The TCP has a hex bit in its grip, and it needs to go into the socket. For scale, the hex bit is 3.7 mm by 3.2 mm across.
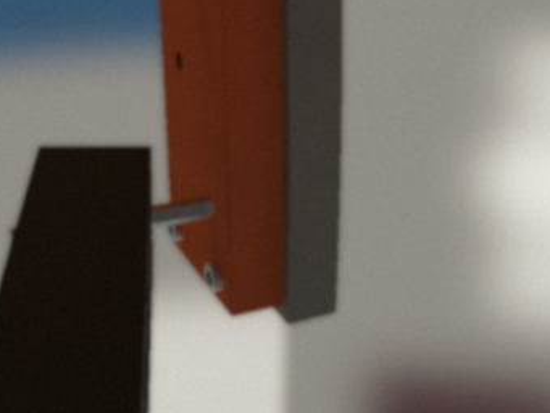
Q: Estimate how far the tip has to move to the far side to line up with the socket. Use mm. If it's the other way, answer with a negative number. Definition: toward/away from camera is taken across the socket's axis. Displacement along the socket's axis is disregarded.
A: +13

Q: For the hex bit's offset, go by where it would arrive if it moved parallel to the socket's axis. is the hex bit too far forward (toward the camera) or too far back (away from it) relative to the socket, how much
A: too far forward, 13 mm

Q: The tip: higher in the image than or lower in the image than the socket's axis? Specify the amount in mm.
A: Lower, 25 mm

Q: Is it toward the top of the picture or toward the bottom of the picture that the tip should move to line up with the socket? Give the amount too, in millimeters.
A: Up, 25 mm

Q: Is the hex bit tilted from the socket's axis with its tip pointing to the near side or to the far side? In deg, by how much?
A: Far side, 7°

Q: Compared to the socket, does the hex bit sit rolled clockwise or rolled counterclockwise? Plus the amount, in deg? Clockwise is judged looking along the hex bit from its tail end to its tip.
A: Hard to tell from this view: somewhere between 18° clockwise and 16° counterclockwise. I'd look again from closer, or from another side.
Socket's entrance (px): (178, 60)
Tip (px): (210, 206)
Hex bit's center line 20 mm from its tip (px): (92, 227)
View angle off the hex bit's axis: 65°
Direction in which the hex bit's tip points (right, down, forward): [0.91, -0.11, 0.40]
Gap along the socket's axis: 3 mm
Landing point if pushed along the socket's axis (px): (225, 203)
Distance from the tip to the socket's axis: 28 mm
